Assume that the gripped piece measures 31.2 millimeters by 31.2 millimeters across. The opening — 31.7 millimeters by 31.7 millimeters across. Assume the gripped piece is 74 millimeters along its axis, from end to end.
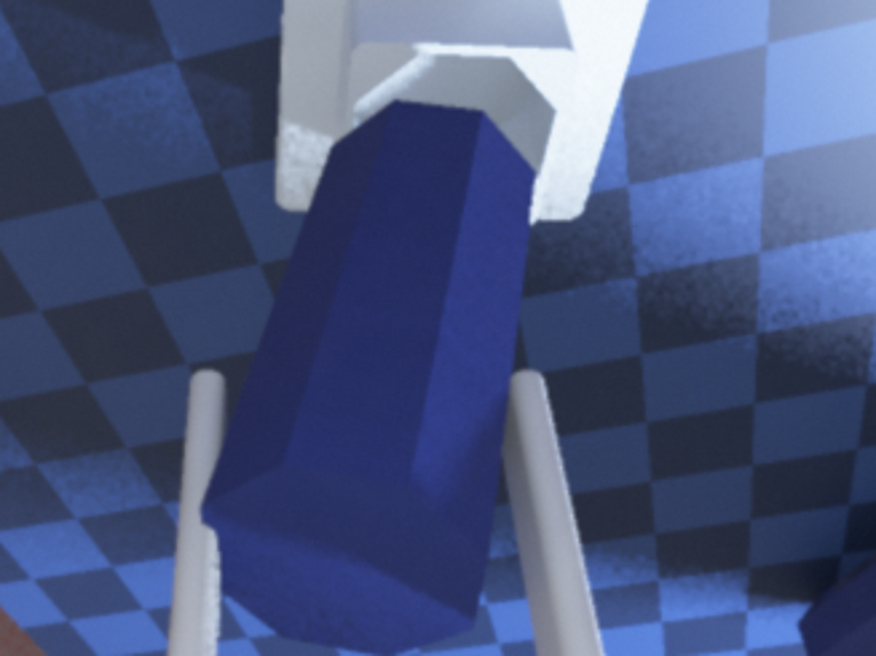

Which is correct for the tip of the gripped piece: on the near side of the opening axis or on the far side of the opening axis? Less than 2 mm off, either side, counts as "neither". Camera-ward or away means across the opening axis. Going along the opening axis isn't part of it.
neither

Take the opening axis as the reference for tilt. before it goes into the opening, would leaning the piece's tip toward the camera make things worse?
no

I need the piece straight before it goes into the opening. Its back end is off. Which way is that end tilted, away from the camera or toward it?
Toward the camera.

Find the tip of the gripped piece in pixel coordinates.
(428, 194)

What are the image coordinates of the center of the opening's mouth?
(450, 141)

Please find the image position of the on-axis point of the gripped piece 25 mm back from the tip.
(404, 294)

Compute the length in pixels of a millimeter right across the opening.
6.3

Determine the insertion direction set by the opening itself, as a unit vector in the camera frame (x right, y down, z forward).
[0.00, -0.76, 0.65]

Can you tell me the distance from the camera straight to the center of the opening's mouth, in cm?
18.9 cm

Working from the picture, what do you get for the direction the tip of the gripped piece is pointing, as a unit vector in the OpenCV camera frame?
[0.22, -0.69, 0.69]

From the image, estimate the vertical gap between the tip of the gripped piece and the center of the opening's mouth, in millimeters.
11.9 mm

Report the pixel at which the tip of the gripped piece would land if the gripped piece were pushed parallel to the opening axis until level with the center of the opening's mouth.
(422, 147)
